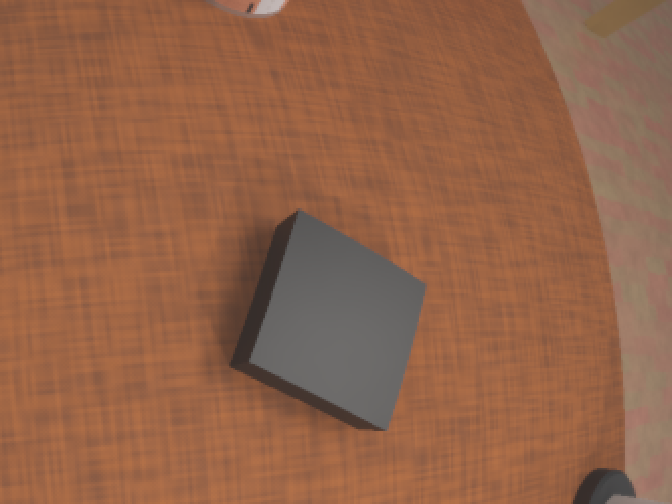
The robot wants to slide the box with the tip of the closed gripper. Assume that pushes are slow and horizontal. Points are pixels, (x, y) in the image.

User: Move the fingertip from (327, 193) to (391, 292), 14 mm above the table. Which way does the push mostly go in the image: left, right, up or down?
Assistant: down

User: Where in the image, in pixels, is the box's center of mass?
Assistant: (333, 323)

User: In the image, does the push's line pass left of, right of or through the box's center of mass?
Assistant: Right of it

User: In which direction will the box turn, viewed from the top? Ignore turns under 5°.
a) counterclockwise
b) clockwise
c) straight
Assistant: b
